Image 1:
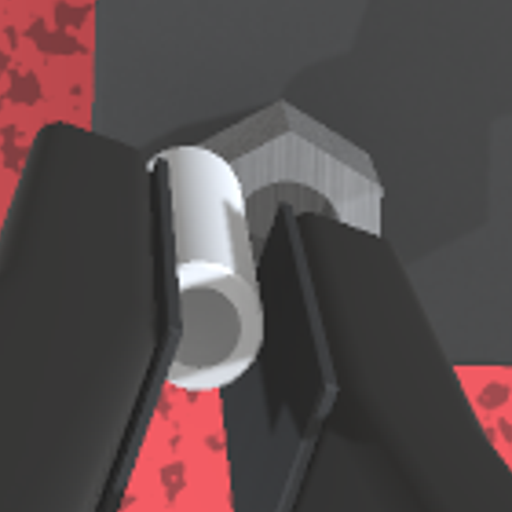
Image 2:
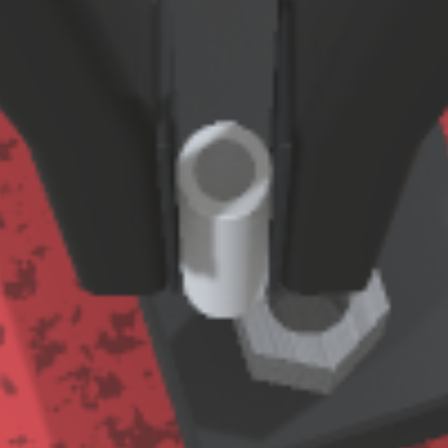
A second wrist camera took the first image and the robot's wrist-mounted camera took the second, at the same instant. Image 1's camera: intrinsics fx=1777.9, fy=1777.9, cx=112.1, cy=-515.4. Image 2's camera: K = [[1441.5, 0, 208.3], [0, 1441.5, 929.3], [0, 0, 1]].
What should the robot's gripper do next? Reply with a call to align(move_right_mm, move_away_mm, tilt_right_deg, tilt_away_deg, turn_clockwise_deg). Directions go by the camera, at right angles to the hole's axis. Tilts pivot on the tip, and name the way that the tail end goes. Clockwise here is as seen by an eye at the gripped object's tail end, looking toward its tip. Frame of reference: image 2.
align(9.9, -0.2, 0, 0, 0)
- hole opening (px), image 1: (286, 238)
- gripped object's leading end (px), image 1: (187, 201)
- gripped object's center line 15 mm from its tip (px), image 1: (194, 276)
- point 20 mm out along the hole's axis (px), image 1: (311, 345)
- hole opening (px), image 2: (308, 291)
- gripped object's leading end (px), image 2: (224, 276)
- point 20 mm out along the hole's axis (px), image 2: (319, 206)
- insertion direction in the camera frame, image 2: [0.01, 0.00, 1.00]
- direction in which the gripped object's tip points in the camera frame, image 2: [0.01, 0.00, 1.00]
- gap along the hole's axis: 2.0 mm
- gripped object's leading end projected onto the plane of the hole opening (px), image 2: (224, 284)
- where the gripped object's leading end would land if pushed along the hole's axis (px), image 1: (186, 192)
